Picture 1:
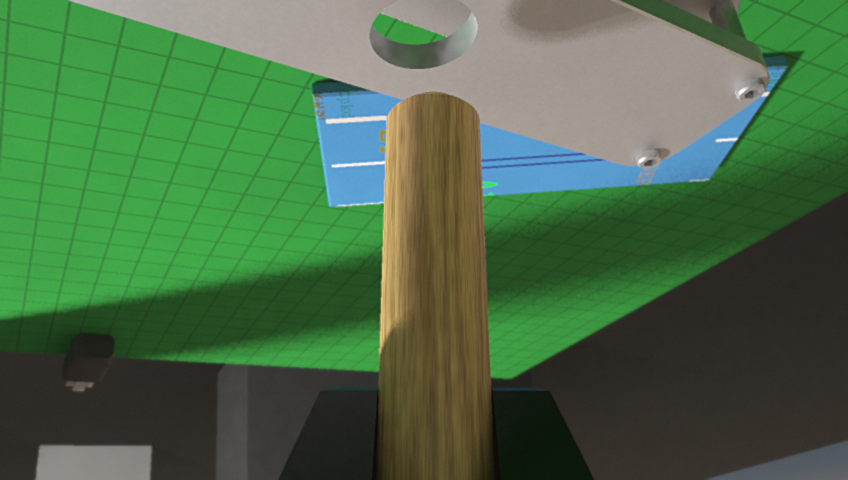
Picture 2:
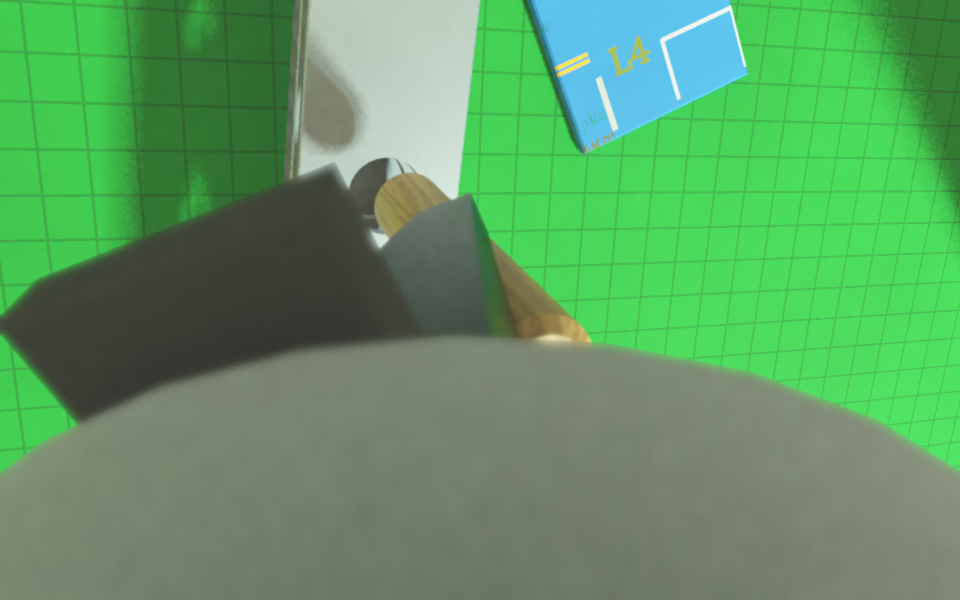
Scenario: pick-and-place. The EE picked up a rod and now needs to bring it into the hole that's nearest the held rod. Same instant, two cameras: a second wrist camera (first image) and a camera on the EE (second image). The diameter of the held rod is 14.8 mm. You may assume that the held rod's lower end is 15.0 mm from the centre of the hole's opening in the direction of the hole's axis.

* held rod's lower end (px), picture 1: (433, 113)
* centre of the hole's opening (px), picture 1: (423, 34)
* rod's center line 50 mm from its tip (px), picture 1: (435, 424)
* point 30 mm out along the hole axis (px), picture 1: (443, 189)
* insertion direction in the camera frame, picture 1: [-0.10, -0.89, 0.45]
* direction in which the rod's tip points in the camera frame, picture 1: [0.00, -0.88, 0.48]
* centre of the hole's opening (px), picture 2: (386, 196)
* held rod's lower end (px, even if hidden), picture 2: (406, 204)
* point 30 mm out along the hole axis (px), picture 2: (415, 220)
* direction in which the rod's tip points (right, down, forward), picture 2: [-0.31, -0.38, 0.87]
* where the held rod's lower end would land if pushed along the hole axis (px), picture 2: (393, 193)
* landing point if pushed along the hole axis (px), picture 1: (423, 40)
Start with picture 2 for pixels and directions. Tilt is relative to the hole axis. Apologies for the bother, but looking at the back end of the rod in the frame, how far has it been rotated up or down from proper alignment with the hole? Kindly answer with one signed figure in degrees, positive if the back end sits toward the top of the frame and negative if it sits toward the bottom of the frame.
-6°
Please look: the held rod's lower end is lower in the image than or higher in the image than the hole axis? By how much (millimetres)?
higher, 0.7 mm
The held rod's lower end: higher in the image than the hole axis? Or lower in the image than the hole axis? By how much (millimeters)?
higher, 0.7 mm
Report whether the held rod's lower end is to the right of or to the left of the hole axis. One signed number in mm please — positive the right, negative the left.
1.5
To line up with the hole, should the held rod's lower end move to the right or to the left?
left
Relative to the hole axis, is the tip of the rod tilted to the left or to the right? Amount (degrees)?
left, 1°
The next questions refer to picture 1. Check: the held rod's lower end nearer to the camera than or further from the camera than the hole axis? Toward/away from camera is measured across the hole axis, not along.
further
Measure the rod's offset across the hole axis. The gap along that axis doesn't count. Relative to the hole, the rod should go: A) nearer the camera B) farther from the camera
A
